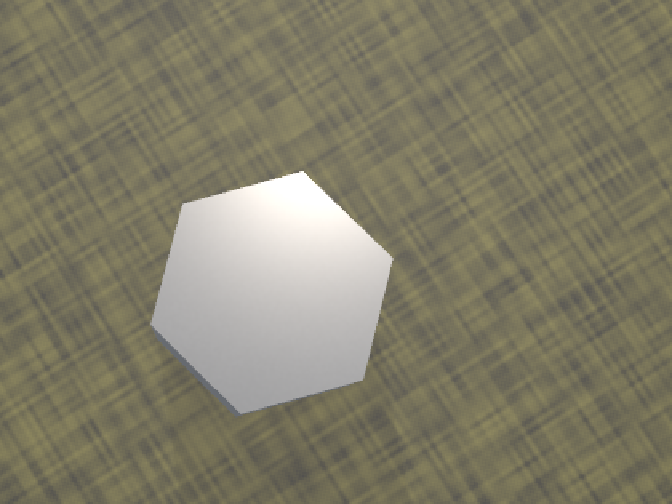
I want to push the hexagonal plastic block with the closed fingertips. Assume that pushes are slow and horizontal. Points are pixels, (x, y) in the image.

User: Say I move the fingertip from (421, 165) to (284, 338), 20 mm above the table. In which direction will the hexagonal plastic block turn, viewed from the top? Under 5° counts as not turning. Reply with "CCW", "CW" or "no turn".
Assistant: CW
